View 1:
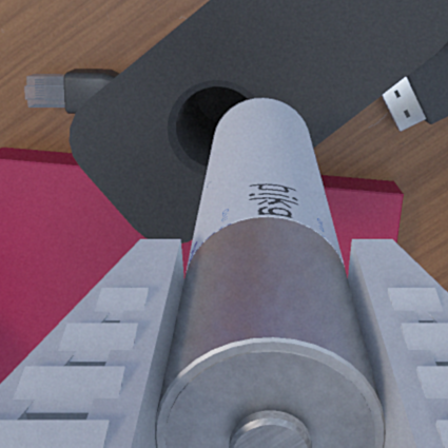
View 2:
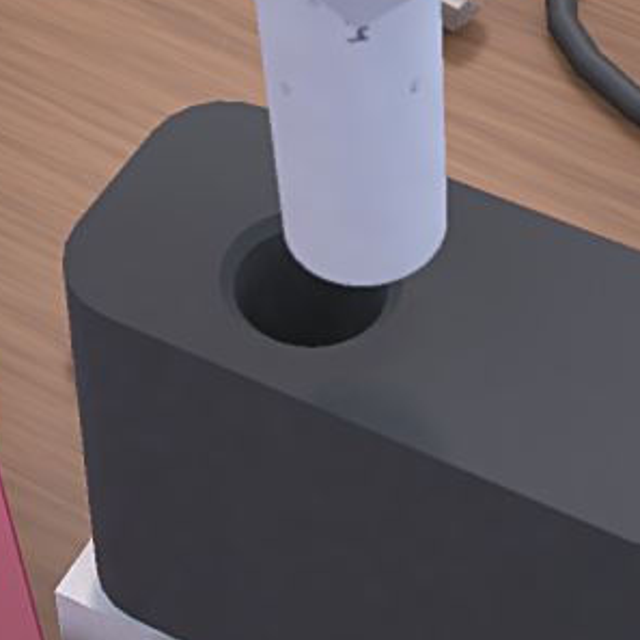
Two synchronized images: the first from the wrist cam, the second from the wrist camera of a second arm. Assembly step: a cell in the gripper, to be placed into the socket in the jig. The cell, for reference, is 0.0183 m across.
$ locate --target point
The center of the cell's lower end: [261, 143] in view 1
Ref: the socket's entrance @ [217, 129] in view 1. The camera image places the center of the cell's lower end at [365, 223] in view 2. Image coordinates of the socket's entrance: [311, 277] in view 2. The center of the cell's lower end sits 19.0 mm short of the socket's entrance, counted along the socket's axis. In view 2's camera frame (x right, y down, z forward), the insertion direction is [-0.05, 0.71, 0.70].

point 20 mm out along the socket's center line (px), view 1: [210, 154]
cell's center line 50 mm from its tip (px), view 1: [266, 315]
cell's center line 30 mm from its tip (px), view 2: [350, 31]
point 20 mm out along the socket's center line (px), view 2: [314, 163]
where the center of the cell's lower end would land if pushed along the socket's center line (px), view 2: [359, 330]
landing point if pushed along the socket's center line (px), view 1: [261, 121]

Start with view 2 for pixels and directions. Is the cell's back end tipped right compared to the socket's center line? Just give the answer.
no

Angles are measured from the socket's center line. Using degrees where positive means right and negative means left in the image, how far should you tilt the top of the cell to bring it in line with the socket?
5°

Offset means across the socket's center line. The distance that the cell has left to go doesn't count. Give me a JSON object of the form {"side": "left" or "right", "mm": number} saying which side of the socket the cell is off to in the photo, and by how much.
{"side": "right", "mm": 6.0}

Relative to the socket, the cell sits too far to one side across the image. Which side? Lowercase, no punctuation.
right

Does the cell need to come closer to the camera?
No.

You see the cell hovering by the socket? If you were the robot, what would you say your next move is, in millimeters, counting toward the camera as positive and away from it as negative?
-7.9 mm

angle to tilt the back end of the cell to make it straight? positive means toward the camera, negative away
-2°

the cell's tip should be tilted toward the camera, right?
yes

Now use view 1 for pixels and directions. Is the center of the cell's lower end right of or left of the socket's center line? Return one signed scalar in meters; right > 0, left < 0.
0.0098

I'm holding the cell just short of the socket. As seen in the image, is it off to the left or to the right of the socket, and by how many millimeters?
To the right, 9.8 mm
